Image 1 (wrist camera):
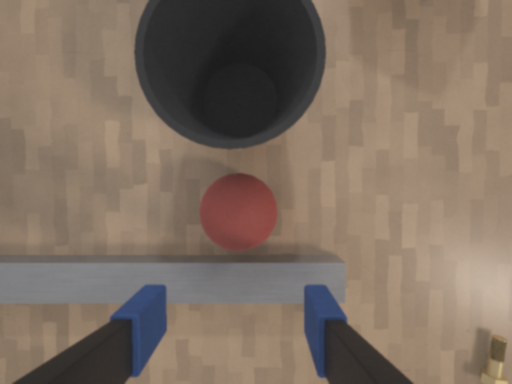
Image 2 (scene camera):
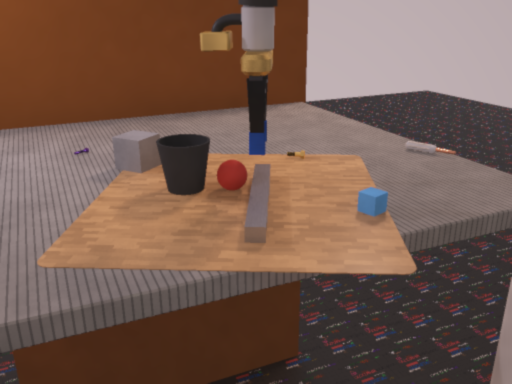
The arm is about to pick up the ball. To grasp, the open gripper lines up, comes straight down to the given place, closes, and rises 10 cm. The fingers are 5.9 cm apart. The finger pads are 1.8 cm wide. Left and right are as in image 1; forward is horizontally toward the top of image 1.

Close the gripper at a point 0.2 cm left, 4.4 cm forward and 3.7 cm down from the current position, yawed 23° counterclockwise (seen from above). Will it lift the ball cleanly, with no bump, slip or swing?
Yes.
